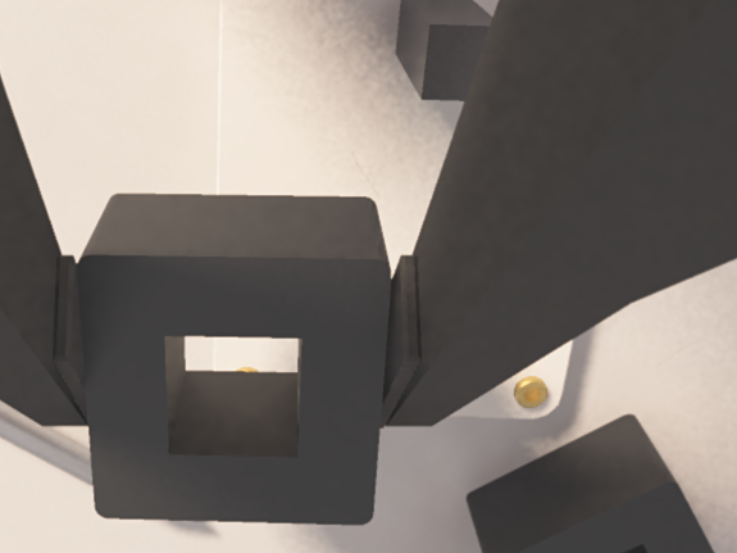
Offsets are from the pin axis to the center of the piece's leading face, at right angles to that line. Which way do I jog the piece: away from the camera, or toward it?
toward

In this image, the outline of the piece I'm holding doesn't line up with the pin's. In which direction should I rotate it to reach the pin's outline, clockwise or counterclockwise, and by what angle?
Clockwise, 2°.

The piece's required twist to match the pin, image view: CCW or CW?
CW

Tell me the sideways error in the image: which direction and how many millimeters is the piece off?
Left, 32.2 mm

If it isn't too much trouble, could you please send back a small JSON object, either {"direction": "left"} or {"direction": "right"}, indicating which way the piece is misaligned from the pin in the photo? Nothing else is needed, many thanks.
{"direction": "left"}
